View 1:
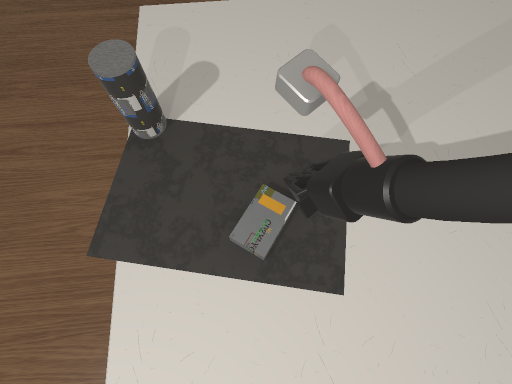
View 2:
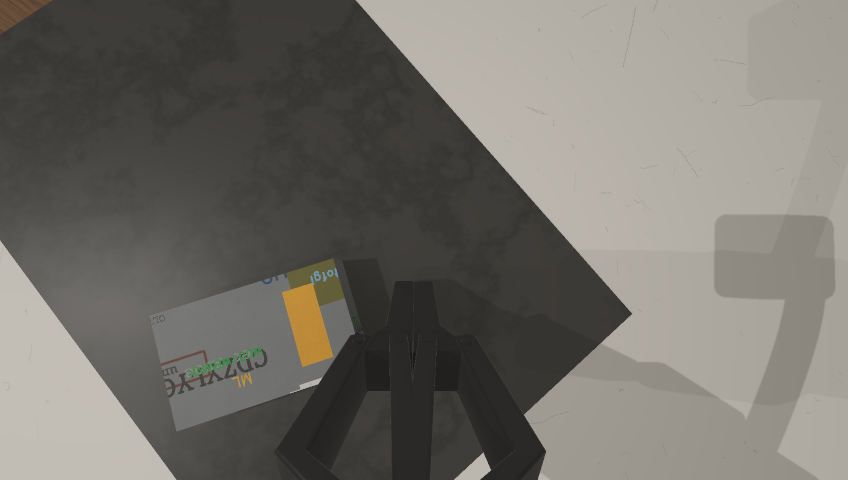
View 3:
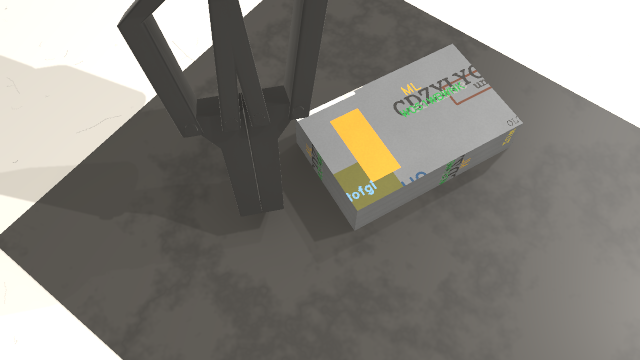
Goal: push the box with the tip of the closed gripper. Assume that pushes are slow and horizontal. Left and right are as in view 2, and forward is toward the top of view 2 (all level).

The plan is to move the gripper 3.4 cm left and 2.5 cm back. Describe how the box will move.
It slides, and turns clockwise by about 25° (seen from above).
